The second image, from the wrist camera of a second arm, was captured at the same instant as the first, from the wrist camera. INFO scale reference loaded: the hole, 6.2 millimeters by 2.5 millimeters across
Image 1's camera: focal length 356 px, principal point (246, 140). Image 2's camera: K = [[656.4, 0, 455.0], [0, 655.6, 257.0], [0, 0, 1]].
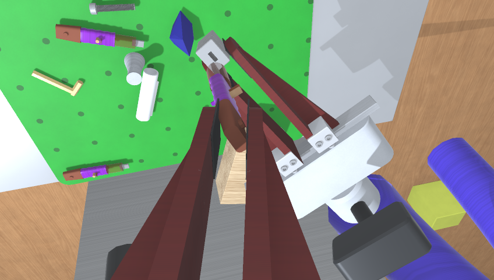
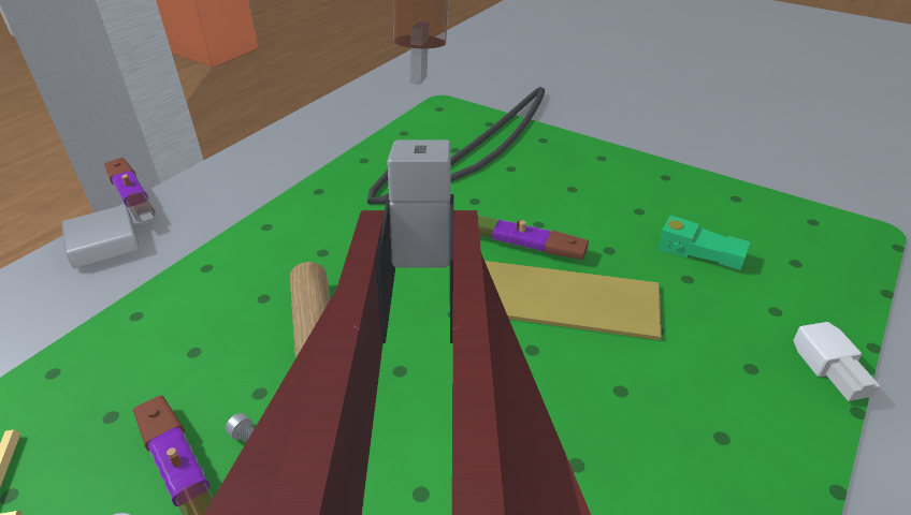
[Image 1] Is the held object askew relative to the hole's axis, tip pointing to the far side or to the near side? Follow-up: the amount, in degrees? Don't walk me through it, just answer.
near side, 2°
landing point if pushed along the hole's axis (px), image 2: (420, 151)
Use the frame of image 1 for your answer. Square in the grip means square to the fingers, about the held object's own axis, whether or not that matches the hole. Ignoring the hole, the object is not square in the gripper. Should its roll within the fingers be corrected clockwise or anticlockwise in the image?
Clockwise
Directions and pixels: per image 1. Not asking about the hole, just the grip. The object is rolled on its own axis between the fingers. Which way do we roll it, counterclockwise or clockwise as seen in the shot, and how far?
Clockwise, 30°
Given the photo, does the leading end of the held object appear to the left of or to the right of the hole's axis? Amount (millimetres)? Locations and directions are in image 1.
right, 1.4 mm
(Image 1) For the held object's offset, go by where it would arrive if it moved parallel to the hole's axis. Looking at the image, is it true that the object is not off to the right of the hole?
No
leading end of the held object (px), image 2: (418, 80)
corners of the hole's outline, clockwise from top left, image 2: (415, 145), (426, 145), (425, 153), (413, 153)
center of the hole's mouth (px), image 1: (212, 56)
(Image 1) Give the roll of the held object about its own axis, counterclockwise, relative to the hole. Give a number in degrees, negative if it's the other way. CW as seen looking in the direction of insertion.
-10
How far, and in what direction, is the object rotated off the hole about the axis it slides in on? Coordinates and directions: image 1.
10 degrees clockwise
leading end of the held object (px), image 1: (214, 67)
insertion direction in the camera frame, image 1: [-0.06, -0.49, 0.87]
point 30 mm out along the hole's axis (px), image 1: (211, 73)
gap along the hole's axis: 14.5 mm
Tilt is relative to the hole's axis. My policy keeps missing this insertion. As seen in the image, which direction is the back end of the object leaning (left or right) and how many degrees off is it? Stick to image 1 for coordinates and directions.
Right, 7 degrees
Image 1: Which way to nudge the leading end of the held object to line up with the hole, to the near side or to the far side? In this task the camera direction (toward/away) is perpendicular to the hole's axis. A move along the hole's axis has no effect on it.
near side
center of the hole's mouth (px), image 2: (420, 149)
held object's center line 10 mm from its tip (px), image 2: (420, 28)
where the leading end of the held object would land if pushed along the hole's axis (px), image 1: (215, 59)
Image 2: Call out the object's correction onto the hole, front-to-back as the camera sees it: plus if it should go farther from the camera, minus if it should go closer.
+1.9 mm
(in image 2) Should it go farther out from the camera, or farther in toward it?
Farther out from the camera, 1.9 mm.
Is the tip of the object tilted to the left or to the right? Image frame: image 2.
The tip is tilted to the left.
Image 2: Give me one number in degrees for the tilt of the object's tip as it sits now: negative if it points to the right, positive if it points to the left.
+3°
